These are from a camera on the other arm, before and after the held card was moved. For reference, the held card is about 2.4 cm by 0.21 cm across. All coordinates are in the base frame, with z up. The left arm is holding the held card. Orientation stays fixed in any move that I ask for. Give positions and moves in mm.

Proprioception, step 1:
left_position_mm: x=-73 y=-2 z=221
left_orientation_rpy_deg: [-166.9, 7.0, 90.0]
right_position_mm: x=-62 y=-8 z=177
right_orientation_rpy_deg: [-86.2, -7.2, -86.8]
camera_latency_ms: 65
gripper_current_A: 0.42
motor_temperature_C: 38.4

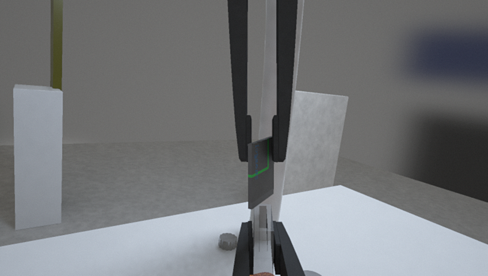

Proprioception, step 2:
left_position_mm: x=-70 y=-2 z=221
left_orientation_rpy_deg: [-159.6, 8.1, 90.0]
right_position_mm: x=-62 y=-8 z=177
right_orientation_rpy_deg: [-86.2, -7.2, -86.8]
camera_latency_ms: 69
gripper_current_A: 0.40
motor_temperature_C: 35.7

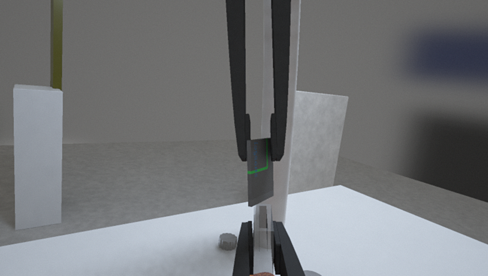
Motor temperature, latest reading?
35.7 C

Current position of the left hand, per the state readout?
x=-70 y=-2 z=221

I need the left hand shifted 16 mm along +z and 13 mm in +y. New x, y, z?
x=-70 y=11 z=237
